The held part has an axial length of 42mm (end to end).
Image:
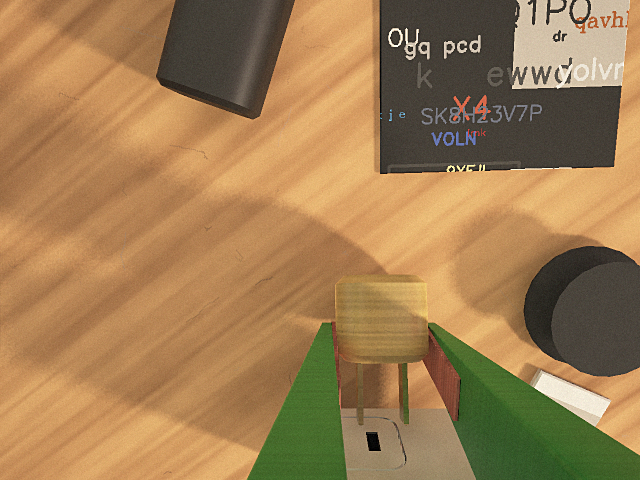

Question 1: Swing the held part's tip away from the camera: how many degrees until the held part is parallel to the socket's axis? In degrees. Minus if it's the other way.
18
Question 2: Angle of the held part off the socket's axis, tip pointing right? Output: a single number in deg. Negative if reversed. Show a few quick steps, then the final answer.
Tip at [382, 422]
30 mm back along its center line: [379, 316]
If it were straight, that would be at [385, 323]
The difference has a component of 4.6 px left
At about 3.55 px/mm, that's 4.6 / 3.55 = 1.3 mm
Its back end leans asin(1.3 / 30) = 2° that way, so its tip points right
Final answer: 2
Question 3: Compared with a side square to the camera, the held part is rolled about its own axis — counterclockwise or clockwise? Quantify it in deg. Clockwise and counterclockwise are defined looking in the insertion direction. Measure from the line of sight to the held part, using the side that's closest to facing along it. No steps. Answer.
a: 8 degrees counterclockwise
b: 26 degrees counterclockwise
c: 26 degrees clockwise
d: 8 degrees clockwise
a
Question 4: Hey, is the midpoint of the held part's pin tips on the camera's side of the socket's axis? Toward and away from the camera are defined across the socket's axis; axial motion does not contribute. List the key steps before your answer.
Tip at [382, 422], socket at [350, 441]
Gap along the axis ≈ 2.9 mm
Pushed straight in, it lands at [381, 431]
Its miss has a component of 11.8 px away from the camera
Scale that way ≈ 2.23 px/mm
Offset = 11.8 / 2.23 = 5.3 mm
Final answer: no
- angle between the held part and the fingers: 108 degrees
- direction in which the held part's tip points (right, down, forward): [0.01, 0.99, -0.14]
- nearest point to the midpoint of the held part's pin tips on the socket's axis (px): [350, 431]
